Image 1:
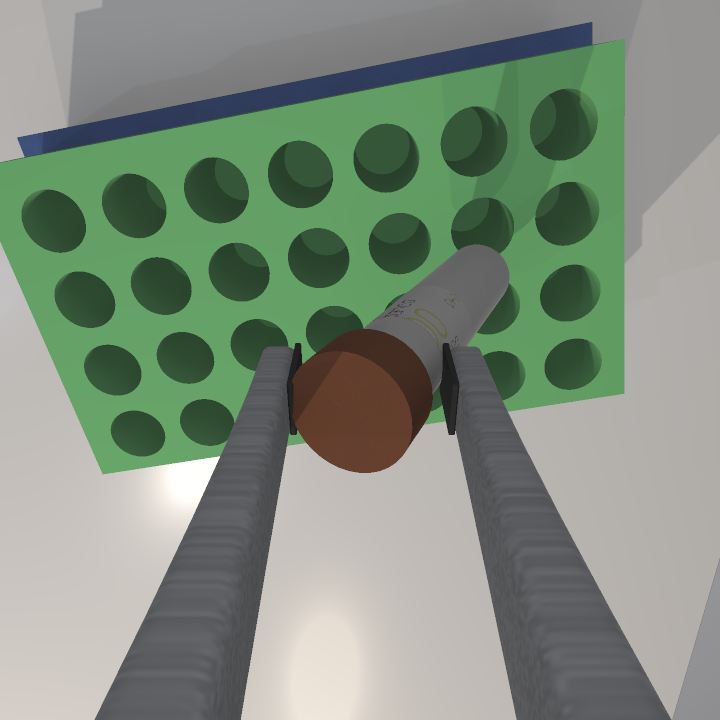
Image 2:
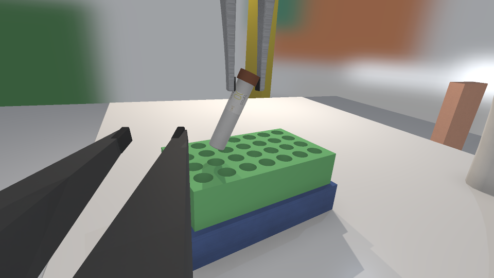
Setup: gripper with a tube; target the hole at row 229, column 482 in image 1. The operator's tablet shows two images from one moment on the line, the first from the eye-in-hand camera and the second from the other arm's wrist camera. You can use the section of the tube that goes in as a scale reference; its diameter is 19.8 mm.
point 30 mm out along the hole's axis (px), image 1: (502, 253)
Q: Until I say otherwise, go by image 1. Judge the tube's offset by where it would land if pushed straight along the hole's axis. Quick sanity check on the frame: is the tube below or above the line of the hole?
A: Below
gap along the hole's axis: 14.7 mm
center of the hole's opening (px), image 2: (215, 161)
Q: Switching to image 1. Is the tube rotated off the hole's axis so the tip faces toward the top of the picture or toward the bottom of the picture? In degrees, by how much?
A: 0.8° down
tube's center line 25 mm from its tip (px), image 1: (456, 298)
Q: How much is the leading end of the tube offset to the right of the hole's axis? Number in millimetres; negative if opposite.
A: -3.3
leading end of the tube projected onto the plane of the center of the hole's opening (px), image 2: (216, 157)
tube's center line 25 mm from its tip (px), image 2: (224, 128)
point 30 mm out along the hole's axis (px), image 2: (216, 138)
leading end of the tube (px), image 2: (216, 146)
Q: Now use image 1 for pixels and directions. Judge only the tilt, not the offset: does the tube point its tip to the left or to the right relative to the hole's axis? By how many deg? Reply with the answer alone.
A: 23.8° right
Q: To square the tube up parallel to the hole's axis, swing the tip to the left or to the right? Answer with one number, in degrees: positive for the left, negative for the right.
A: +23.8
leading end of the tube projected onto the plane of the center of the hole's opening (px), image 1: (470, 262)
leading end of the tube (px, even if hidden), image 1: (477, 275)
